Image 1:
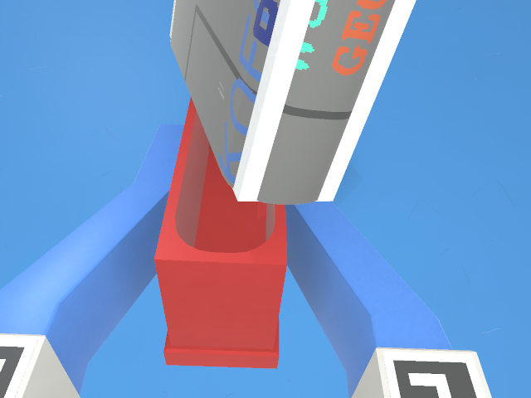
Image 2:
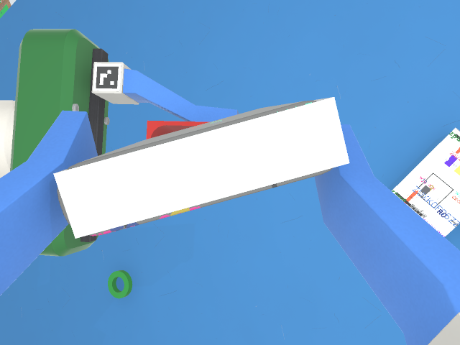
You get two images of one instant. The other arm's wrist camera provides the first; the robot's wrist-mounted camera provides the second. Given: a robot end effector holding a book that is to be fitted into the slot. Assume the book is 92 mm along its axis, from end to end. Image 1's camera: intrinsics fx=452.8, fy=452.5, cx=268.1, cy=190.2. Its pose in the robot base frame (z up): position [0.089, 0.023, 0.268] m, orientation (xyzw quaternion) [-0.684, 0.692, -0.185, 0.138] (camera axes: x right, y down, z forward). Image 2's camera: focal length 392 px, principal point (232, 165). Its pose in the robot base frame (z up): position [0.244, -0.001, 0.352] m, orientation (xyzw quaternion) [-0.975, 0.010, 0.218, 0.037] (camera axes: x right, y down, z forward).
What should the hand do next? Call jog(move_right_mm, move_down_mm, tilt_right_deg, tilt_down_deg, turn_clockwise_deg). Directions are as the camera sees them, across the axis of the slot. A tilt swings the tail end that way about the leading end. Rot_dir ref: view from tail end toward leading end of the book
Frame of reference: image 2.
jog(3.9, 0.2, -9, -11, 17)
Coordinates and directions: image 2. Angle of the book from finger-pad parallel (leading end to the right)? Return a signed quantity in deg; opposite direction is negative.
-1
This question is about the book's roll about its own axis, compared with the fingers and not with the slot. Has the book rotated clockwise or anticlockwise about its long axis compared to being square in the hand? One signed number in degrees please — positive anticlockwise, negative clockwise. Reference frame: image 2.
18
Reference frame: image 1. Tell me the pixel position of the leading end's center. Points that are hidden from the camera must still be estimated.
(233, 100)
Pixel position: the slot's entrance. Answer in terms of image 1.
(233, 131)
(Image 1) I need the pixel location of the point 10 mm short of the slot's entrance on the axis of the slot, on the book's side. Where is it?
(234, 96)
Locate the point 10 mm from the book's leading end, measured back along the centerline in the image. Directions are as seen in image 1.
(242, 58)
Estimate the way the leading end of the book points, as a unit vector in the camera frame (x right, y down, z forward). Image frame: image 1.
[-0.24, 0.79, 0.56]
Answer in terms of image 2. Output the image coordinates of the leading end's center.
(208, 143)
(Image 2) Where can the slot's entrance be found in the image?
(220, 146)
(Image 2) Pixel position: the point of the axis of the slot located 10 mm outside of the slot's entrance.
(217, 143)
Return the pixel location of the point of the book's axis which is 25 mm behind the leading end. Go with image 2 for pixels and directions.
(207, 147)
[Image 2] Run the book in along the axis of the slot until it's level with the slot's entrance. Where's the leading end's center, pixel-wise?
(212, 145)
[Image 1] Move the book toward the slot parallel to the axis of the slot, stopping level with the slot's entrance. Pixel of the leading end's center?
(232, 141)
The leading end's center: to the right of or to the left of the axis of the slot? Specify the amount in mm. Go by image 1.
0 mm
